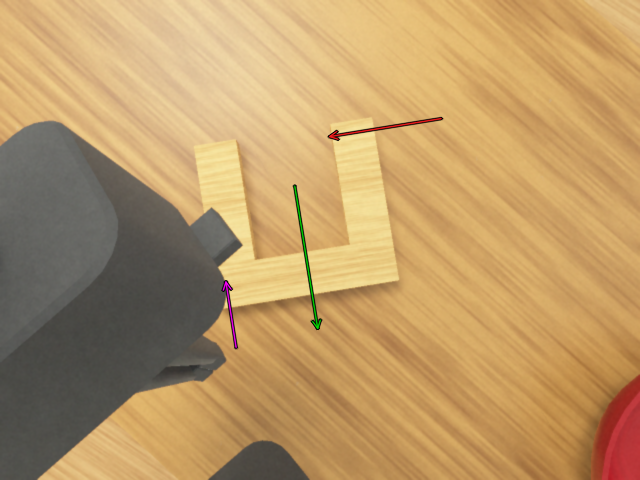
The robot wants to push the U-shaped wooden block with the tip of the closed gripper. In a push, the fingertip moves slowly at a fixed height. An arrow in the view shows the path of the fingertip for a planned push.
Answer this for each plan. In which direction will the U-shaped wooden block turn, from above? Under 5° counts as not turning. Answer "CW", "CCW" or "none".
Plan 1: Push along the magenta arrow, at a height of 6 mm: CW
